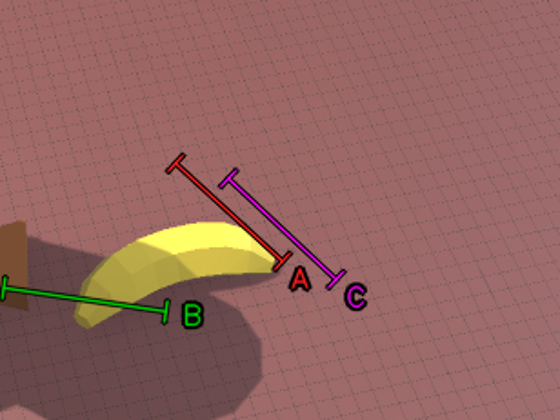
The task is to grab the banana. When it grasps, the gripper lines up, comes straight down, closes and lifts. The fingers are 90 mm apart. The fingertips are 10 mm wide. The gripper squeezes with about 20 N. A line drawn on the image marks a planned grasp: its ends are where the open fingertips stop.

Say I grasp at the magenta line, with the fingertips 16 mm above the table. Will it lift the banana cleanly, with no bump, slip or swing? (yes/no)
no
